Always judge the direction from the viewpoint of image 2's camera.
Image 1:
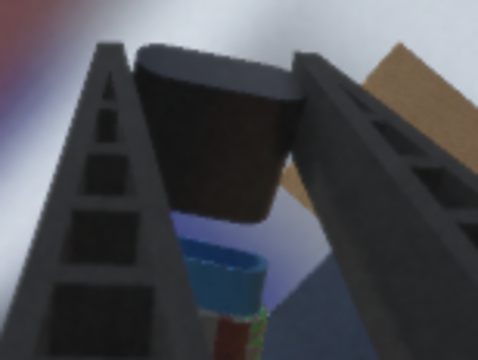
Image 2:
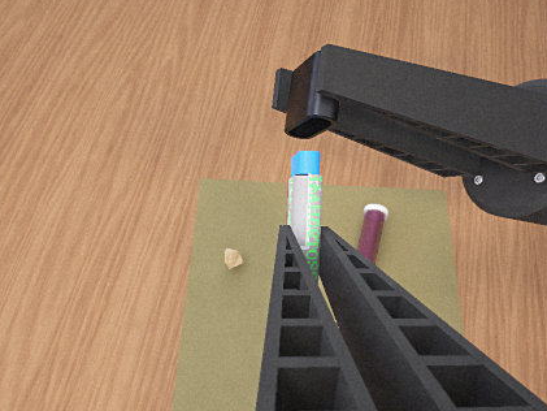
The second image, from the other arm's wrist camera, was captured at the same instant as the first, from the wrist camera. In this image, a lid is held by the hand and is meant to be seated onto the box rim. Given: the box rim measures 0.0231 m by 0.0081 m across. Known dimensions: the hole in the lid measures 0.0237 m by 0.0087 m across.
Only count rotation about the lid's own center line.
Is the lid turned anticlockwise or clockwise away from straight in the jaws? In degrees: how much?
5° anticlockwise
